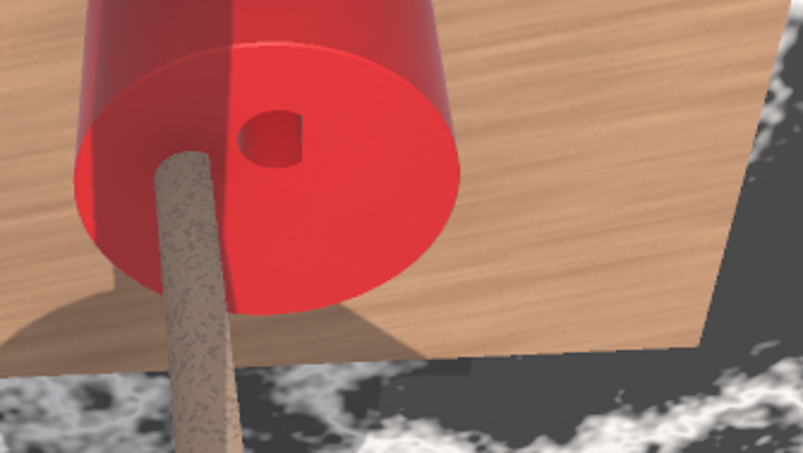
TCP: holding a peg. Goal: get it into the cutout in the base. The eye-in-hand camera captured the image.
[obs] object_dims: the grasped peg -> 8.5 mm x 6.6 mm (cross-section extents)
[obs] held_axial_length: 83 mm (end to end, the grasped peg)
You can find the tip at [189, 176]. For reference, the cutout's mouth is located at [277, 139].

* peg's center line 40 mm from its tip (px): [215, 432]

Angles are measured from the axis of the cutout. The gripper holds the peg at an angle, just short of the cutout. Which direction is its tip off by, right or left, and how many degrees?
Left, 4.1 degrees

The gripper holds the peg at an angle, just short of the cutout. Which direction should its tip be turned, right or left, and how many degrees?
Right, 4.1 degrees
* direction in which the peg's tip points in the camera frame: [-0.16, -0.64, 0.75]

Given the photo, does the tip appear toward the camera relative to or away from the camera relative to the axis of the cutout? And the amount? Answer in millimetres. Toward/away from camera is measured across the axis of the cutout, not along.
away, 4.3 mm

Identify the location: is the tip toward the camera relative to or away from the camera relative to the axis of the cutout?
away

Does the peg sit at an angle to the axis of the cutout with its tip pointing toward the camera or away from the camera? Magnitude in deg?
away, 3.6°
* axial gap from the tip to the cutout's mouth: 1.6 mm
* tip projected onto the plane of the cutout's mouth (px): [189, 167]
